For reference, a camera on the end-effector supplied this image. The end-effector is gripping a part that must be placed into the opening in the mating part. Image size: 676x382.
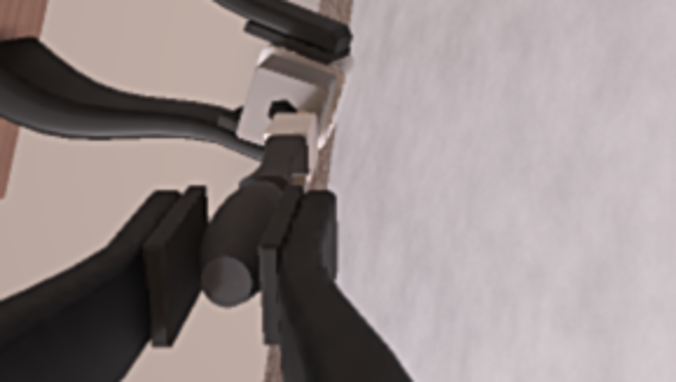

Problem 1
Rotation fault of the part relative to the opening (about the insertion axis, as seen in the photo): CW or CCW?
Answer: CCW
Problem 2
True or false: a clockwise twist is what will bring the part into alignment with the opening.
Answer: True
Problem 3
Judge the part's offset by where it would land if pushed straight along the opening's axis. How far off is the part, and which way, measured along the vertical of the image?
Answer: 1.8 mm toward the bottom
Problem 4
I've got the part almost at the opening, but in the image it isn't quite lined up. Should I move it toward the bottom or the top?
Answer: top
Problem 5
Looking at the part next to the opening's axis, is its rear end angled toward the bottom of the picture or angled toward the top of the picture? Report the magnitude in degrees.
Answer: 1 degree up
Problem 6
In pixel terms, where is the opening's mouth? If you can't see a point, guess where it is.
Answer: (282, 113)
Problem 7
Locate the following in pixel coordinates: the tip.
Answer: (304, 122)
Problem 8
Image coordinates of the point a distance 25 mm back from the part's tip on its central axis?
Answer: (283, 165)
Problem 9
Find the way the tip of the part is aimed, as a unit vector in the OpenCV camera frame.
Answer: [-0.10, -0.27, 0.96]
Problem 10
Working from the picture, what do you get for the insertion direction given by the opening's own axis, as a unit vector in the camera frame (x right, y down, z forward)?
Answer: [-0.05, -0.28, 0.96]
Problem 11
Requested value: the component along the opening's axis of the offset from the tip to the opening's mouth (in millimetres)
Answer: 0.2
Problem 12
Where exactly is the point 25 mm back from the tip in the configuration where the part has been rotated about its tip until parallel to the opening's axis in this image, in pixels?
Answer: (274, 167)
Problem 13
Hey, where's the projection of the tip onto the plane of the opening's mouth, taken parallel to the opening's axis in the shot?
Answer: (304, 121)
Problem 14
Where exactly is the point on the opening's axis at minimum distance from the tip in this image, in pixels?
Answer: (282, 113)
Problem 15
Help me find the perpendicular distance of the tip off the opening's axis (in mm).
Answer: 4.4
